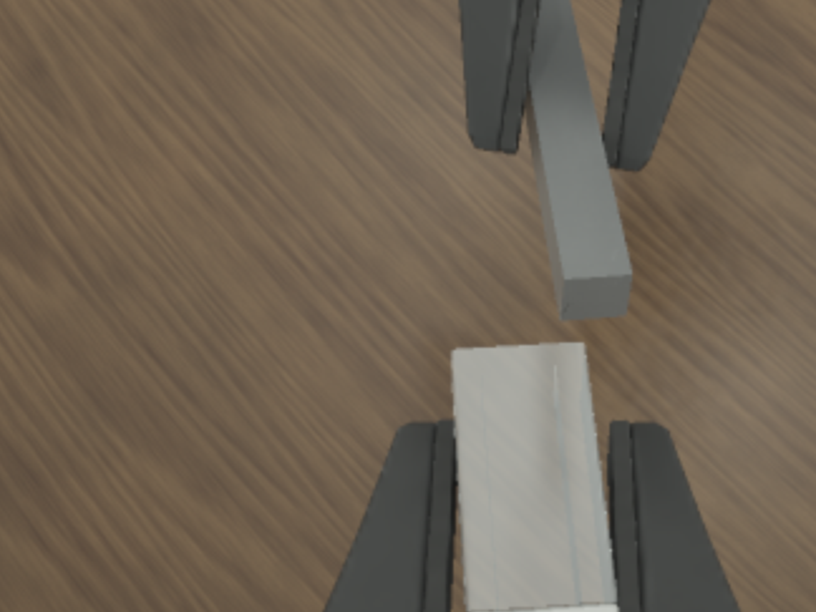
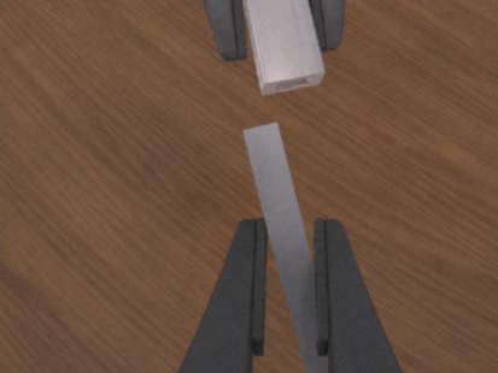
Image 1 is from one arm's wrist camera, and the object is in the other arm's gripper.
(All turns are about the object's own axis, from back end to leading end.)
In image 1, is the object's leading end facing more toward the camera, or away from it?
Toward
